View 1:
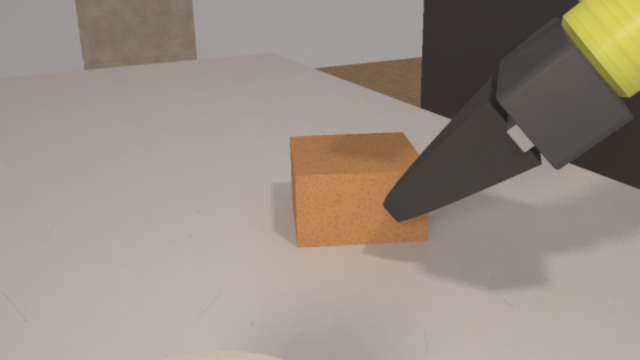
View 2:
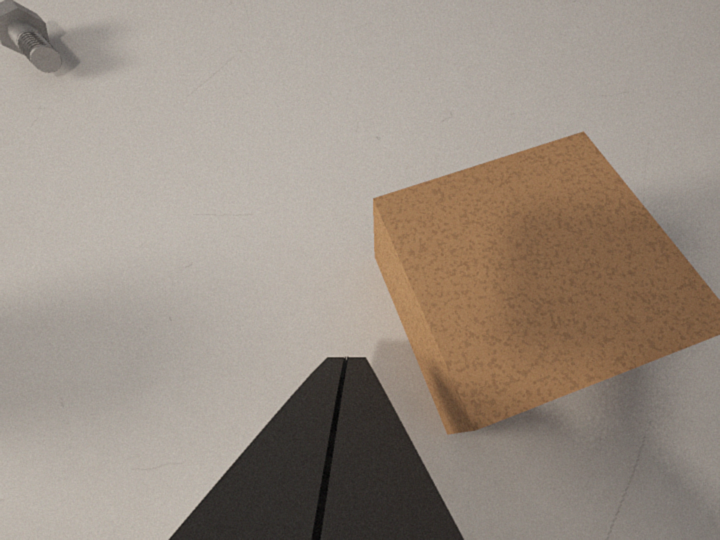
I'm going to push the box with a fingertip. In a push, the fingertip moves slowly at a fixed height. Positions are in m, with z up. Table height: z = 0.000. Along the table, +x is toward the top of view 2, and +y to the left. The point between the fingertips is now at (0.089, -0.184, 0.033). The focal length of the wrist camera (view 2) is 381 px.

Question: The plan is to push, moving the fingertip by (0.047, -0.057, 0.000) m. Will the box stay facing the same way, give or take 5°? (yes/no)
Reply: no
